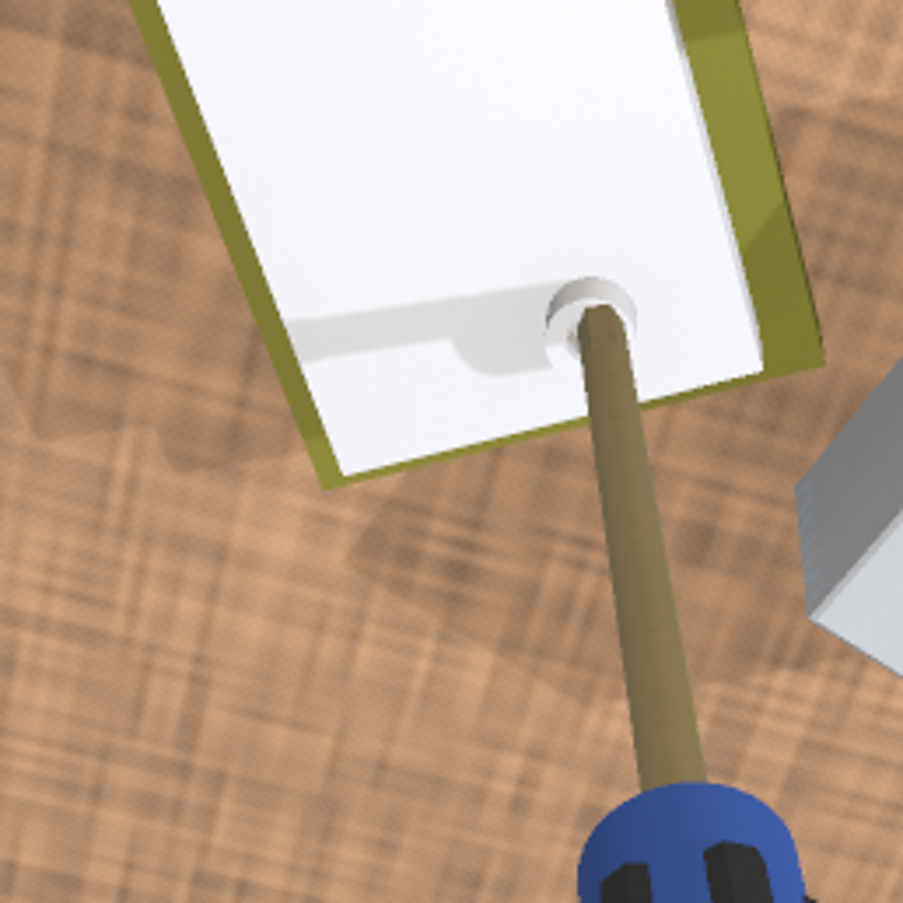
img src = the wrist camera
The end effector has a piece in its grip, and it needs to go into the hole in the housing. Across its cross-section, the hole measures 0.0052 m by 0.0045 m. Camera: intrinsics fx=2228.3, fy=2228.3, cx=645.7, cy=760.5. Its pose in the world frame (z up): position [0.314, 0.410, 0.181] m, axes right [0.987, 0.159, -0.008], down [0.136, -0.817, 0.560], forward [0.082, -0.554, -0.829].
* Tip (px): (600, 323)
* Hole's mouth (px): (590, 342)
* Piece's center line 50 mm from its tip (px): (641, 585)
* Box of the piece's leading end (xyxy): [577, 303, 622, 343]
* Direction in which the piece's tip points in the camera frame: [-0.08, -0.56, 0.83]
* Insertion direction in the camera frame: [0.01, -0.56, 0.83]
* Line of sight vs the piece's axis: 23°
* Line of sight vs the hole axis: 23°
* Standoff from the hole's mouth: 0.1 cm
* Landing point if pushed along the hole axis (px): (600, 317)
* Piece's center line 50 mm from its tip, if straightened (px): (583, 585)
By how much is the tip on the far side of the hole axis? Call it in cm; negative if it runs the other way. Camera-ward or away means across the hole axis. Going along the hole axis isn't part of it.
-0.3
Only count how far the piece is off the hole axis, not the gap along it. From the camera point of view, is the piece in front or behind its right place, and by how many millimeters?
In front, 3 mm
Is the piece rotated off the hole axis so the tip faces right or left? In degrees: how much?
Left, 5°
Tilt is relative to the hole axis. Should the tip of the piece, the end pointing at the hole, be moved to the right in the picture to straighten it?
Yes
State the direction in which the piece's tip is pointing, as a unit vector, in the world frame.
[-0.09, -0.01, -1.00]
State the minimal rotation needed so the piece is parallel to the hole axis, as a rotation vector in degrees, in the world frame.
[1, -5, 0]
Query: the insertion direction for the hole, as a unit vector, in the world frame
[0.00, 0.00, -1.00]
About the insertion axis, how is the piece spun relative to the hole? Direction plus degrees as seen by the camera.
CW 10°
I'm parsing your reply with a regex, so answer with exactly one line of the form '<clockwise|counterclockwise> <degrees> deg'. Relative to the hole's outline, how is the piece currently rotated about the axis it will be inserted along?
clockwise 10 deg
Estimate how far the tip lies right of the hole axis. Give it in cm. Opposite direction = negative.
0.1
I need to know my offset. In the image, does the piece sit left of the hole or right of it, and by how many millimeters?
Right of it, 1 mm
